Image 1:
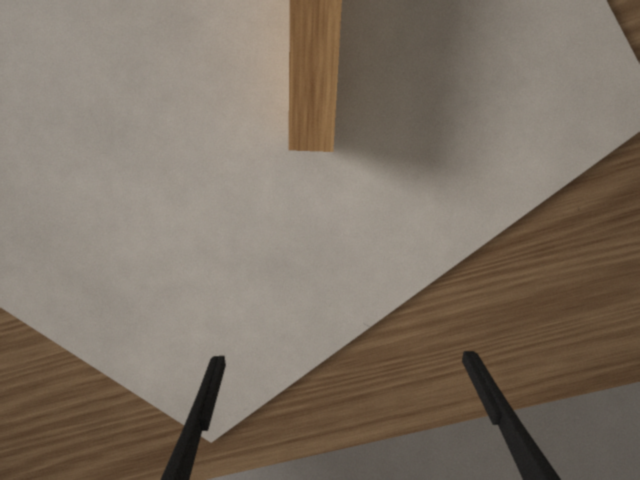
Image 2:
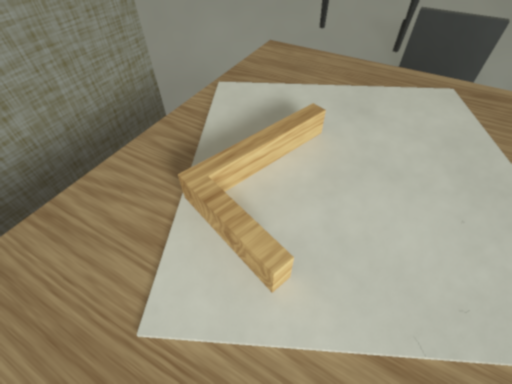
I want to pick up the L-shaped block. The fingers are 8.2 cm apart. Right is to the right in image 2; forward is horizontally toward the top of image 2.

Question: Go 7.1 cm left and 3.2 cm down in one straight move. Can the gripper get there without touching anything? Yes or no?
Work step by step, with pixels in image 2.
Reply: Path of the gripper's tip: (356, 38) to (283, 70)
Height above the table: 7.5 cm to 4.3 cm
Nothing is in the way.
Answer: Yes
